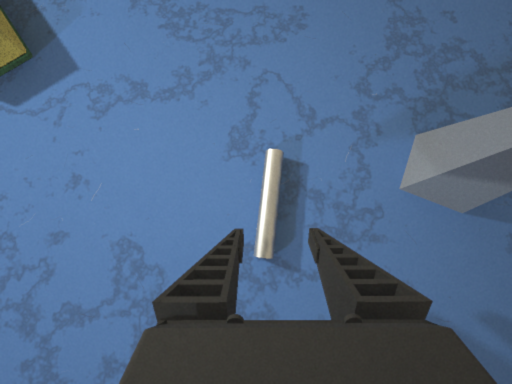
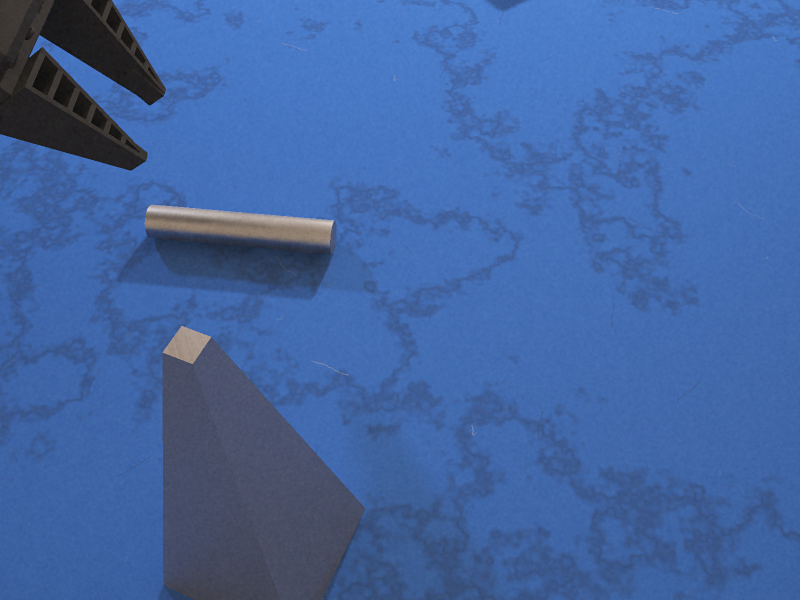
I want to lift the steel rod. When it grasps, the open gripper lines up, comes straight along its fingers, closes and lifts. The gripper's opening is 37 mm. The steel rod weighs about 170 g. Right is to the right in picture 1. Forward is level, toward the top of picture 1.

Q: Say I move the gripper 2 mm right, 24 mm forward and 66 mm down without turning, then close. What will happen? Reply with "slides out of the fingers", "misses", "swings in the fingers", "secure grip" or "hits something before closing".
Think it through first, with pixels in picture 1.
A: Open fingertips: (251, 208) and (293, 207)
Their height above the table: 9 mm
Way in: clear.
The fingers overlap it by 14 mm from their tips.
Width at the pads: 17 mm
Once gripped, the pads press on it about 5° from head-on.
Weight: about 170 g
Center of mass: (269, 202)
The pads can hold that.
Answer: secure grip

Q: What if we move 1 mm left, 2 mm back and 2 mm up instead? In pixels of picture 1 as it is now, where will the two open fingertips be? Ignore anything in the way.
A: (241, 239) and (306, 239)

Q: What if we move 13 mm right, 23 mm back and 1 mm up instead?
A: (266, 278) and (334, 278)

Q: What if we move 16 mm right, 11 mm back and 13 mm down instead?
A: (270, 254) and (330, 253)

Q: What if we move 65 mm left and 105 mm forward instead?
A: (148, 75) and (203, 75)
